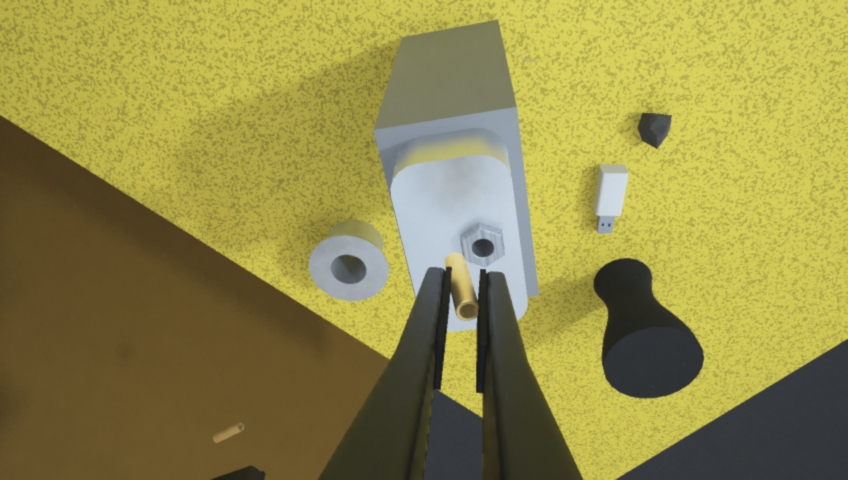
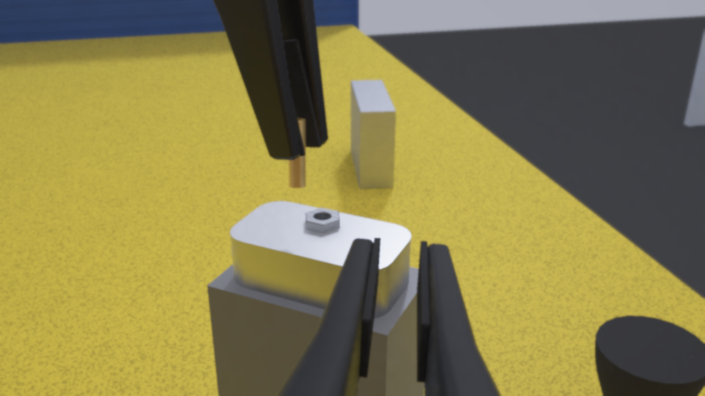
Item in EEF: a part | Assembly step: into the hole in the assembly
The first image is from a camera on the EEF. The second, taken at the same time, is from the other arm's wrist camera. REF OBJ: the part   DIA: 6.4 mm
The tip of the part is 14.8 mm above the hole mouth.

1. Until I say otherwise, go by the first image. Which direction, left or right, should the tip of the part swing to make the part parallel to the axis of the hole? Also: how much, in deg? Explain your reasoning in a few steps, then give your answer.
Tip at (454, 262)
20 mm back along its center line: (464, 299)
If it were straight, that would be at (454, 305)
The difference has a component of 10.9 px right
At about 3.8 px/mm, that's 10.9 / 3.8 = 2.9 mm
Its back end leans asin(2.9 / 20) = 8° that way, so its tip points left
=> 8° right

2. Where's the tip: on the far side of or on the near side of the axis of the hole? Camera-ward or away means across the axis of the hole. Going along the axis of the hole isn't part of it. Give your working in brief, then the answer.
The first image: tip at (454, 262), hole at (482, 248)
The second image: tip at (297, 186), hole at (322, 215)
Let g be the gap along the axis, d the offset away from the first image's camera, and s the offset to the right in the first image
s ≈ -8.5 mm
In the first image it looks 3.5 mm out along the axis: 0.55 g + 0.83 d + 0.03 s = 3.5
In the second image it looks 11.4 mm out along the axis: 0.89 g - 0.26 d + 0.37 s = 11.4
Solving: g = 14.8 mm, d = -5.3 mm
=> Near side
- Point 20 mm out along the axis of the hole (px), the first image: (484, 286)
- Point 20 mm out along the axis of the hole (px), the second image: (321, 168)
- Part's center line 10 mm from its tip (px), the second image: (297, 160)
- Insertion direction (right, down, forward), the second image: [0.00, 0.90, 0.43]
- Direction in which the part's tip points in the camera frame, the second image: [-0.01, 0.96, 0.28]
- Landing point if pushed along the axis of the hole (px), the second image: (298, 221)
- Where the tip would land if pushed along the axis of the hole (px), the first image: (455, 235)

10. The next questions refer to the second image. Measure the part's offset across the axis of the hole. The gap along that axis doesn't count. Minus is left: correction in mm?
9.3 mm
